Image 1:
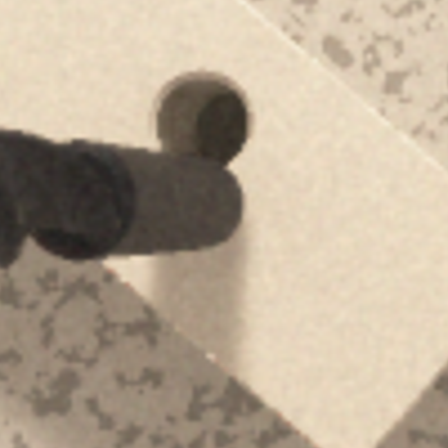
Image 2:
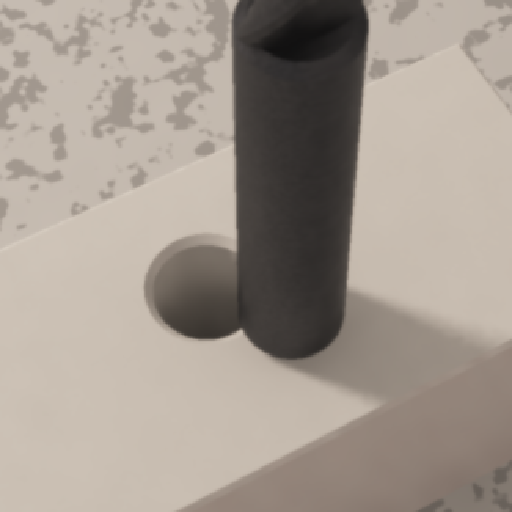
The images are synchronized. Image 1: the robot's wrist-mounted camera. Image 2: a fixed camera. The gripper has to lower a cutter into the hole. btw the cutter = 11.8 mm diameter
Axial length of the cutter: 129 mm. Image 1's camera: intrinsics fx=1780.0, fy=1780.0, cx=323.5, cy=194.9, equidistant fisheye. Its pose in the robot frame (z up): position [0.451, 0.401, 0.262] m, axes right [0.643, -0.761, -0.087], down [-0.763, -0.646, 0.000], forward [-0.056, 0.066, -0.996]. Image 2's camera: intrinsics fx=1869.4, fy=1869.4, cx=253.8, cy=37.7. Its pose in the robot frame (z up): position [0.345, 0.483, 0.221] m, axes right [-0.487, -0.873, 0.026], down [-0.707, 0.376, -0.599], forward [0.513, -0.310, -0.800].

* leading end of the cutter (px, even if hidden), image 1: (200, 203)
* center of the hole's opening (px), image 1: (201, 125)
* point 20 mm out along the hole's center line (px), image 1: (174, 118)
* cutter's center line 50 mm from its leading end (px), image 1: (96, 200)
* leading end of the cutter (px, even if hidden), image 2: (291, 314)
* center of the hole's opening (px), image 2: (206, 287)
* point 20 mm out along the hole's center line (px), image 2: (207, 192)
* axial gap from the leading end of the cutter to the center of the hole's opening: 0.4 mm
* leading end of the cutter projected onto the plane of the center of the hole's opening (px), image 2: (290, 316)
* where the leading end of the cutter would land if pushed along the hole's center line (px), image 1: (201, 203)
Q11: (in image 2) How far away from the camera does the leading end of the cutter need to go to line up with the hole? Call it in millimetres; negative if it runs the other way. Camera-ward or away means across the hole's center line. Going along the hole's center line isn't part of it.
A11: 3.1
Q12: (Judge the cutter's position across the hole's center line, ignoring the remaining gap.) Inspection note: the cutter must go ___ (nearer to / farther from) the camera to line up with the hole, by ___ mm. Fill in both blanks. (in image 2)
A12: Farther from, 3.1 mm
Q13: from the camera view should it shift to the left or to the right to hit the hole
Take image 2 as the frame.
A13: to the left
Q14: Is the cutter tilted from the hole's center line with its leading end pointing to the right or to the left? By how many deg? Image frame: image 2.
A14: right, 1.5°
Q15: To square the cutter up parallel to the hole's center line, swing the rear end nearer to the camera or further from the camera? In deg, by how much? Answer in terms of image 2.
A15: further, 2.8°
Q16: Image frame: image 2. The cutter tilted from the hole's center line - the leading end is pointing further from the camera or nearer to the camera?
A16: further
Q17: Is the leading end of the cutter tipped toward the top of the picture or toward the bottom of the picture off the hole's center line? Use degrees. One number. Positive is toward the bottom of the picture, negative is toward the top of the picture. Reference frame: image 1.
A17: 0.5
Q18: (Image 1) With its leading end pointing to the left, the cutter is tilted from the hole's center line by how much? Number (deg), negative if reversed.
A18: -3.1
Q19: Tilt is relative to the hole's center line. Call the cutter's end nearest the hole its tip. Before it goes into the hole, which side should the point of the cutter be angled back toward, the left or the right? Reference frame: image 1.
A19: It should be angled back toward the left.
